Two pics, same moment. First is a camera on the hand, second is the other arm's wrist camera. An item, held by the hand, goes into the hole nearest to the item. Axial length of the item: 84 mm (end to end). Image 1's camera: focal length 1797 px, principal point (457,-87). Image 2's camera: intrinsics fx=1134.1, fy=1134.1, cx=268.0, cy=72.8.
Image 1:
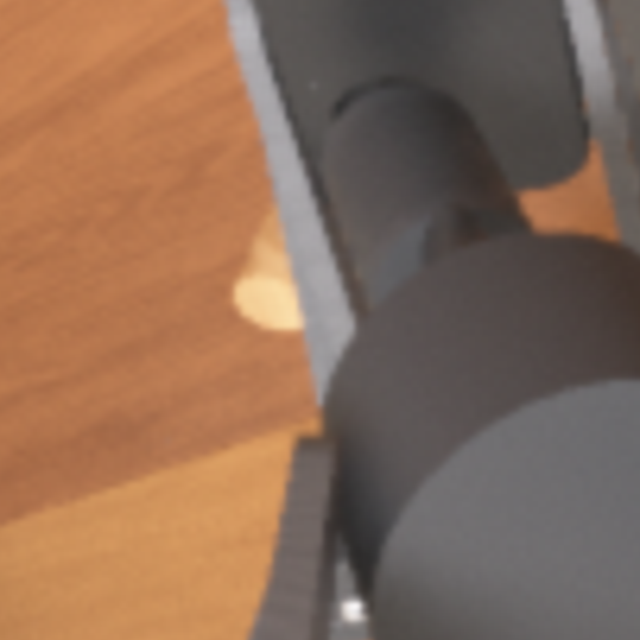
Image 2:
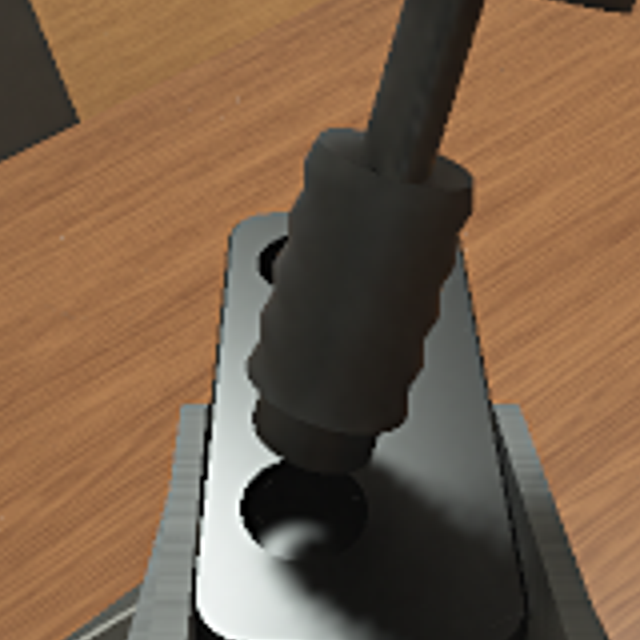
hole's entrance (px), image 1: (390,119)
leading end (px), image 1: (389,133)
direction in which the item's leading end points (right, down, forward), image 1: [-0.24, -0.33, 0.91]
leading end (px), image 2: (311,438)
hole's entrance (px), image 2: (304,507)
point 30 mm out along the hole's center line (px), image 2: (306,313)
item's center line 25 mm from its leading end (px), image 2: (368,249)
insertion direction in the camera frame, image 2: [0.01, 0.88, 0.48]
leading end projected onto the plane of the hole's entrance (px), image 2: (310,478)
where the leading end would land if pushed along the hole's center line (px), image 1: (389,95)

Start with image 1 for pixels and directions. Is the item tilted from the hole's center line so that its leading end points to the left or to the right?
left

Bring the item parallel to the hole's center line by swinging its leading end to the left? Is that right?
no

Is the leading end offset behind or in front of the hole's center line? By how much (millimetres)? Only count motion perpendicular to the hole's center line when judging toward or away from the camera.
4 mm in front

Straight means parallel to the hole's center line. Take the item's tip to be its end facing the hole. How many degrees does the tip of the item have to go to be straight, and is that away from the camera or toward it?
19°, toward the camera

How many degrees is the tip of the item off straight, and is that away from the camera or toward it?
19°, away from the camera

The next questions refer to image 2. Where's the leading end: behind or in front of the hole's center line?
behind

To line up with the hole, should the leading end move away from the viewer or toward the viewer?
toward
